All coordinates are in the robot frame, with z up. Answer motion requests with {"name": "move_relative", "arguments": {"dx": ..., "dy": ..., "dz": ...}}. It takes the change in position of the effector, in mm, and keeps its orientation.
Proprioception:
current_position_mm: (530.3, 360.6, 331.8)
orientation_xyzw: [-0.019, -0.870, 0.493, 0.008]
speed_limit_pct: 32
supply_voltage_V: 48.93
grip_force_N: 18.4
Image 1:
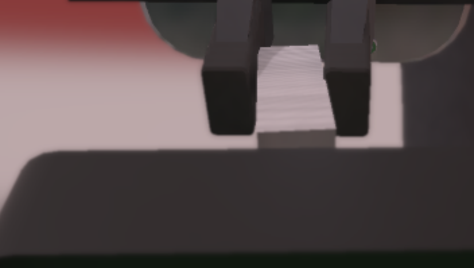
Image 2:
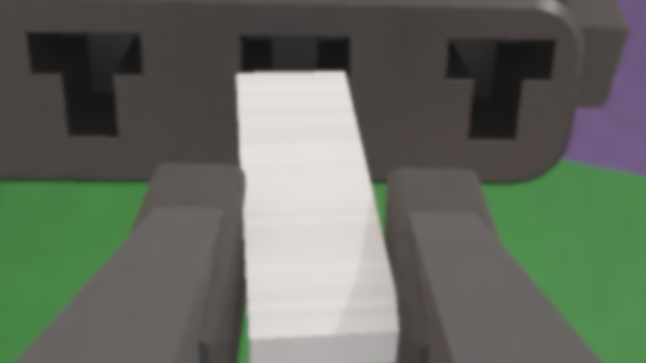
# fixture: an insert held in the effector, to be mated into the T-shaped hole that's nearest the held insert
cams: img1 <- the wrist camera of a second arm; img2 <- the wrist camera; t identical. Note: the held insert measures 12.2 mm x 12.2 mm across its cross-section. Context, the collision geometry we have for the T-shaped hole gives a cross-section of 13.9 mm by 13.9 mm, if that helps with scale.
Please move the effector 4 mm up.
{"name": "move_relative", "arguments": {"dx": 0.0, "dy": 0.0, "dz": 4.0}}
